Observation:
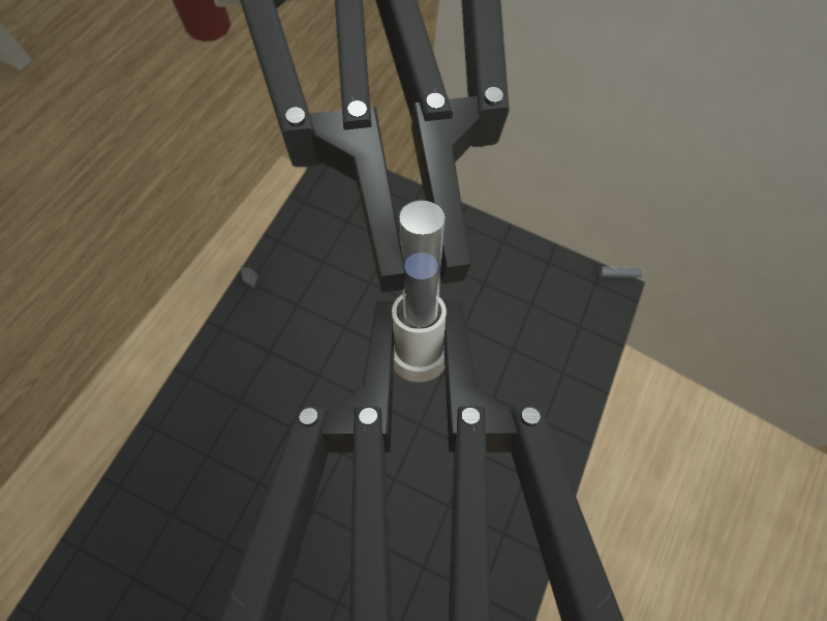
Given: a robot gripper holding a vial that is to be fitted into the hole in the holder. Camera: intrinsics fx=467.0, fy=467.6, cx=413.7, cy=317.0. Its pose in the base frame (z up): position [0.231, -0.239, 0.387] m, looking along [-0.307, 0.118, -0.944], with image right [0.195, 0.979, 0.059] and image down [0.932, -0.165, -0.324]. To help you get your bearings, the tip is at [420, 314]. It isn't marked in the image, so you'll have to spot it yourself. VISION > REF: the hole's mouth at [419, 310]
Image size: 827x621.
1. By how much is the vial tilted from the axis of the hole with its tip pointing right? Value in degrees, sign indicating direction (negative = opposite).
-1
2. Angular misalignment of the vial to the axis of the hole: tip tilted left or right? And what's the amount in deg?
Left, 1 degree
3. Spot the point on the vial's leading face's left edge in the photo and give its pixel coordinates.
[405, 314]
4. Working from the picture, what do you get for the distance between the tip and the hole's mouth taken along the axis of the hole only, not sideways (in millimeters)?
1.6 mm
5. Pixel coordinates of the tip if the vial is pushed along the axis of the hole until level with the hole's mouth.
[420, 317]
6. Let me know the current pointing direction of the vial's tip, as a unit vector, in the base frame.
[0.22, 0.02, -0.97]
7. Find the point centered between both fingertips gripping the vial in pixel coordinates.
[424, 278]
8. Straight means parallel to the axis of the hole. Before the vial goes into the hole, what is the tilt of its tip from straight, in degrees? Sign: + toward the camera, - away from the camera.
-6°
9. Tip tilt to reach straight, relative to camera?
6° toward the camera.
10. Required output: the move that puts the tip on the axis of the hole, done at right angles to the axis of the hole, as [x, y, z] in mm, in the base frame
[-2.4, 0.1, -0.8]
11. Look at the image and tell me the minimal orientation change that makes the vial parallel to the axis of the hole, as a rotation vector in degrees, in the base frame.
[-1, -6, 0]
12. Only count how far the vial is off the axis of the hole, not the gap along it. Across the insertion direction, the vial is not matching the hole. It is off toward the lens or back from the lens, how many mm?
Toward the lens, 2.5 mm.
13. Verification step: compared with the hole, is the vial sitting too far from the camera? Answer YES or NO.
NO
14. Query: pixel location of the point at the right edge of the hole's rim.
[441, 310]
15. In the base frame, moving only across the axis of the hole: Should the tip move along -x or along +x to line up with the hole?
-x
